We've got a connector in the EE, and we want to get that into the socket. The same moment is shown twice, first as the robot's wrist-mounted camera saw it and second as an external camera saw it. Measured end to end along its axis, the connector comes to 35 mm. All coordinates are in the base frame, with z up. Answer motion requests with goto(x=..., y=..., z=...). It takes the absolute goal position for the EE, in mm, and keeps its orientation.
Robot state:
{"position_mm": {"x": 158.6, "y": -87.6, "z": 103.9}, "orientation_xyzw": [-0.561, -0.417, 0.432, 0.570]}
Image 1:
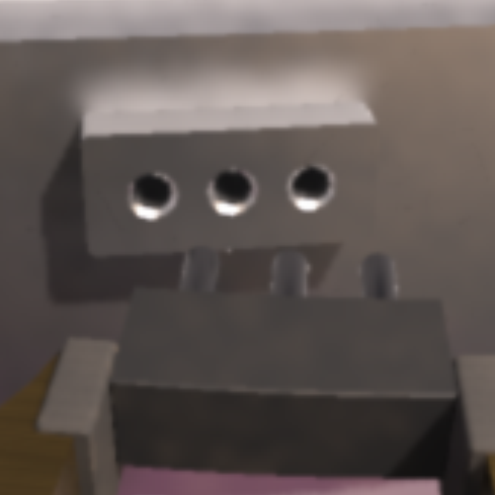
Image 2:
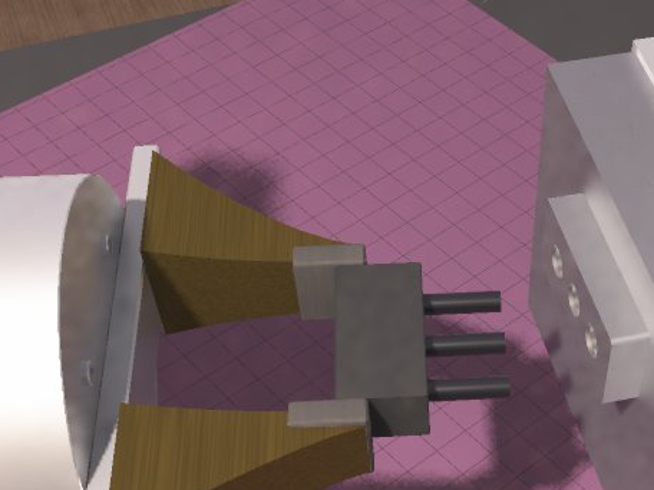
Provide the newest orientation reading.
[-0.561, -0.417, 0.432, 0.570]
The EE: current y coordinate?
-87.6
